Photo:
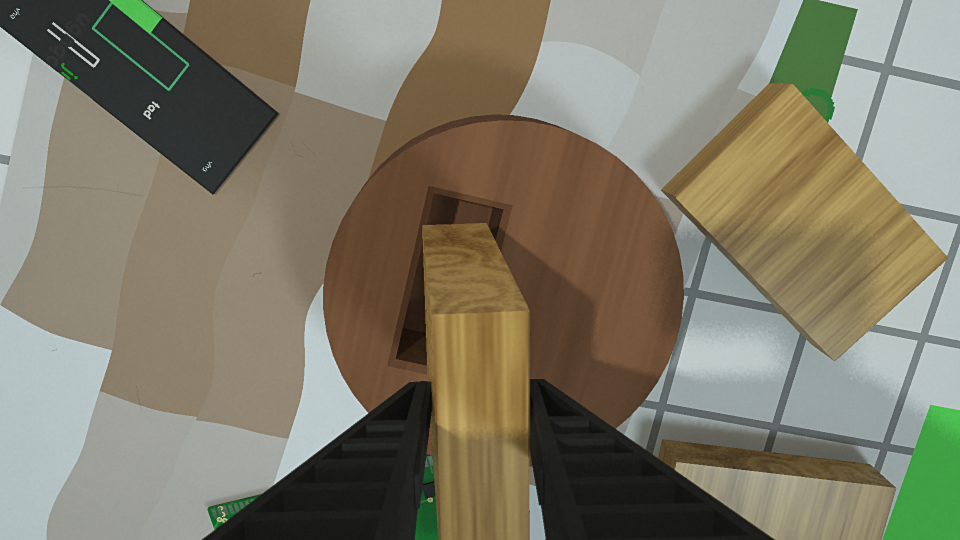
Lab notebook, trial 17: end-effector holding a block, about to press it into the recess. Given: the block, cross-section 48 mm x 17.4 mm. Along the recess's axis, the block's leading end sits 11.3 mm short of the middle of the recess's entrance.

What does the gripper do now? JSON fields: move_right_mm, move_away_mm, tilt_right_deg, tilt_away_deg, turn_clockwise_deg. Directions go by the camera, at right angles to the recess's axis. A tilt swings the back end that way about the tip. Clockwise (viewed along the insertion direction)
{"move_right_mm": -1.9, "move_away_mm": -3.2, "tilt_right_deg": -2, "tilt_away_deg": -1, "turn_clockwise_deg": 15}

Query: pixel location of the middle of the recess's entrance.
(448, 287)

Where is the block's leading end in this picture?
(456, 308)

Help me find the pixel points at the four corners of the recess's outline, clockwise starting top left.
(433, 194), (504, 210), (462, 375), (395, 361)

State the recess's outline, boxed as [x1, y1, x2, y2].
[395, 194, 504, 375]

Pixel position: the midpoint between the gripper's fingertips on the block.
(477, 393)

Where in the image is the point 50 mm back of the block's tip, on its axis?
(470, 378)

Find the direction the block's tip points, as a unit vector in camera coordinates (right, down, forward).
[-0.09, -0.25, 0.96]

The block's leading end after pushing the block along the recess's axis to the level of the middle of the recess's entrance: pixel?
(455, 297)

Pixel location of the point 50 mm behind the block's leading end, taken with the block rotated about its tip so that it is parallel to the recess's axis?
(461, 373)

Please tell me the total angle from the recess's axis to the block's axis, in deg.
3°

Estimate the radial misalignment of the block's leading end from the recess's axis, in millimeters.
3.7 mm
